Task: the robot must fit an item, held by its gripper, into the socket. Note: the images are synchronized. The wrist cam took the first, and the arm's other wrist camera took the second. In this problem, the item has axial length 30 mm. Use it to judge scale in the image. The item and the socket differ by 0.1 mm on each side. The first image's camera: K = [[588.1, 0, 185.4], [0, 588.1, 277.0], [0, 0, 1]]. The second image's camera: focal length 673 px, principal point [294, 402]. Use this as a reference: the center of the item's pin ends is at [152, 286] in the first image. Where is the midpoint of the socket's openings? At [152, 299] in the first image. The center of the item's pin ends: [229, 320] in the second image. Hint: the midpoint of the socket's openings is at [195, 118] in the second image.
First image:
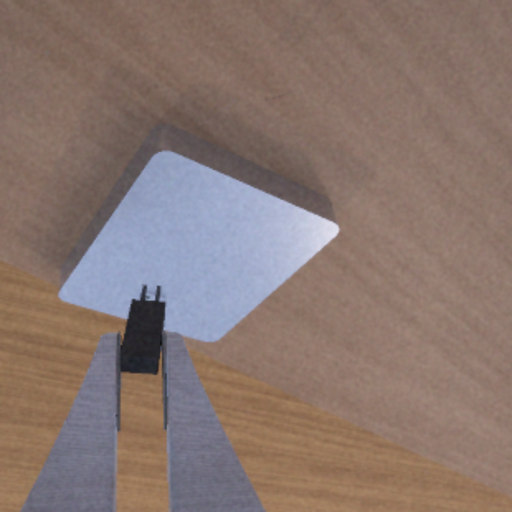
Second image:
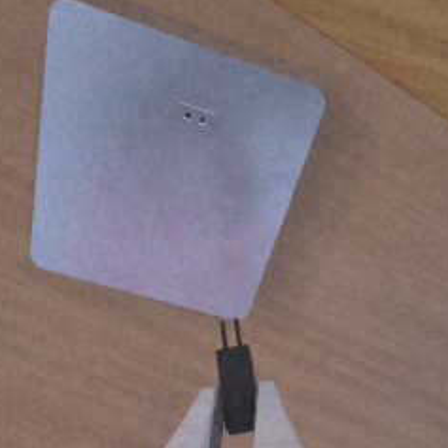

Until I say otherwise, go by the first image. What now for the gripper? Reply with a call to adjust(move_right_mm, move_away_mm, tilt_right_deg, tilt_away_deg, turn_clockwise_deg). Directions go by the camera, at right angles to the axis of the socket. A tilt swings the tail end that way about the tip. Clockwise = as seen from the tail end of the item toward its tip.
adjust(0.0, 40.2, 6, 19, 28)
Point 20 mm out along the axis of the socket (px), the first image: [153, 351]
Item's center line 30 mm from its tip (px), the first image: [138, 365]
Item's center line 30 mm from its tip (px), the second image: [244, 427]
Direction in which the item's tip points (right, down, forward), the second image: [-0.16, -0.88, 0.45]
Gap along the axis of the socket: 26.2 mm
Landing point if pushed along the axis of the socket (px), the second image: [235, 262]
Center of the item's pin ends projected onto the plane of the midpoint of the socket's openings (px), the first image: [150, 212]
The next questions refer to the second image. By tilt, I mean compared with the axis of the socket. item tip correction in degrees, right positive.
13
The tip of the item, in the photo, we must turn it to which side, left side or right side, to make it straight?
right
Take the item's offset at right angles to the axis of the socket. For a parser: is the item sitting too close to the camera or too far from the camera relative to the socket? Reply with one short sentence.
It is too far from the camera.
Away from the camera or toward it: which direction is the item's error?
Away from the camera.
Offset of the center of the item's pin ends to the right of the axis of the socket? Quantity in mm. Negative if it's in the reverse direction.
16.0
